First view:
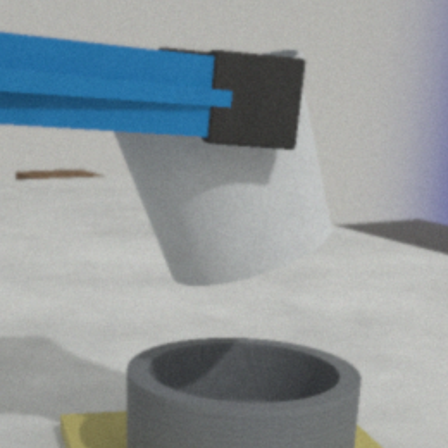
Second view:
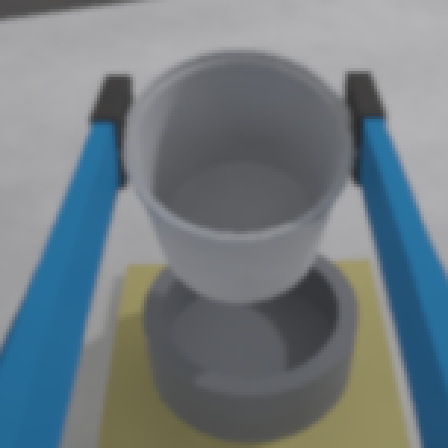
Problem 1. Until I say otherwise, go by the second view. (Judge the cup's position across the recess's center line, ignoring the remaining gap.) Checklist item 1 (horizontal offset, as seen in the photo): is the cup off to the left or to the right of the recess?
Left

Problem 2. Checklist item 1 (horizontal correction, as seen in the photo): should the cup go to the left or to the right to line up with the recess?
Right

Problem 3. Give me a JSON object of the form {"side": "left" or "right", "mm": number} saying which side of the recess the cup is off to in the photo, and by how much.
{"side": "left", "mm": 2.5}

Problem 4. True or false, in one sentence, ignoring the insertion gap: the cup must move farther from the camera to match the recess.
False, it must not move farther from the camera.

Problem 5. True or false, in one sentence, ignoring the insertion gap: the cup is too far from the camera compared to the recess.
True, it is too far from the camera.

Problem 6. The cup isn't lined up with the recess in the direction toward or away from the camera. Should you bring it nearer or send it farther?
Nearer

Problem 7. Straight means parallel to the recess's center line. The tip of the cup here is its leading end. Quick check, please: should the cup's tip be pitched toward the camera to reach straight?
Yes

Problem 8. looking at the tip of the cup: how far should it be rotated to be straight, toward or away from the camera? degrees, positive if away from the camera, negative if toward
-20°

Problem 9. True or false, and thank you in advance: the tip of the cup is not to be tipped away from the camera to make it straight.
True
